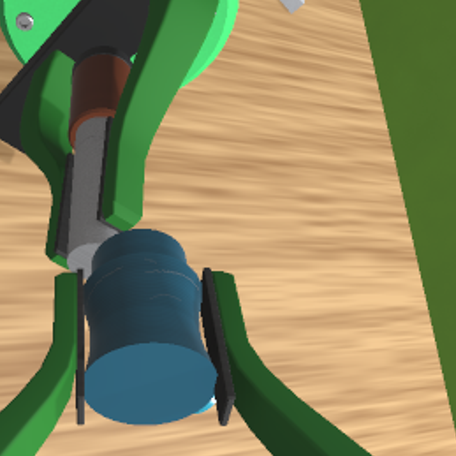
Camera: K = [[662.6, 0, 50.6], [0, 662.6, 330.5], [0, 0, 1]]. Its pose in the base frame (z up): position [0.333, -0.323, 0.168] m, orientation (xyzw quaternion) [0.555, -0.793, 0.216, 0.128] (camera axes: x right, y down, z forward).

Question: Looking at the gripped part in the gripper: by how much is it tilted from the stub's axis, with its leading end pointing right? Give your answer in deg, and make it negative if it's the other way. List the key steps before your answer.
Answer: Leading end at [138, 264]
30 mm back along its center line: [148, 383]
If it were straight, that would be at [139, 396]
The difference has a component of 8.1 px right
At about 5.82 px/mm, that's 8.1 / 5.82 = 1.4 mm
Its tail end leans asin(1.4 / 30) = 3° that way, so its leading end points left
Final answer: -3
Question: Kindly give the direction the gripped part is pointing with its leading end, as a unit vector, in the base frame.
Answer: [0.71, -0.56, -0.42]
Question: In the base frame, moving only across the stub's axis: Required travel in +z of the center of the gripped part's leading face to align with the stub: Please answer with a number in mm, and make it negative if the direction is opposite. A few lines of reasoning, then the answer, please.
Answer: Move right ≈ -8.6 mm, along [-0.37, -0.77, 0.52]
Move away from the camera ≈ 2.9 mm, along [-0.52, -0.30, -0.80]
z: -8.6 × 0.52 + 2.9 × -0.8 = -6.8 mm
Final answer: -6.8
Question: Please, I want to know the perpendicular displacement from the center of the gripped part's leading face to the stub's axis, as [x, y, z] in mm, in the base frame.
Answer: [1.7, 5.8, -6.8]
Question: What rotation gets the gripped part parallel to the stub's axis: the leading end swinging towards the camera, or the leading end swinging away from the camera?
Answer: Towards
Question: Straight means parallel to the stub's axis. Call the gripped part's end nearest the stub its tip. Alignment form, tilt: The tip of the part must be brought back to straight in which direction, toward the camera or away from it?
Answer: The tip must be brought back 8° toward the camera.
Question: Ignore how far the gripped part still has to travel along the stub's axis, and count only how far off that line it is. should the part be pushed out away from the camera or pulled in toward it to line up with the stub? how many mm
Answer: pushed out away from the camera, 2.9 mm
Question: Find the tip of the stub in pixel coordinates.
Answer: [96, 262]
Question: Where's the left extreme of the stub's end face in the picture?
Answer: [67, 262]
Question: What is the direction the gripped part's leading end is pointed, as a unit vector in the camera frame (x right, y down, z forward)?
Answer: [0.03, -0.74, 0.67]
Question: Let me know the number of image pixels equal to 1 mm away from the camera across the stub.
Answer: 3.1
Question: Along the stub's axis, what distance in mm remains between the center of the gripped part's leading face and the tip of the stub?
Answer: 2.7 mm
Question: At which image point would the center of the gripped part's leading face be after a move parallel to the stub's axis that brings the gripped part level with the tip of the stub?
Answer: [138, 253]
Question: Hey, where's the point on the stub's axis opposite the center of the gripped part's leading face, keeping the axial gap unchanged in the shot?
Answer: [95, 272]
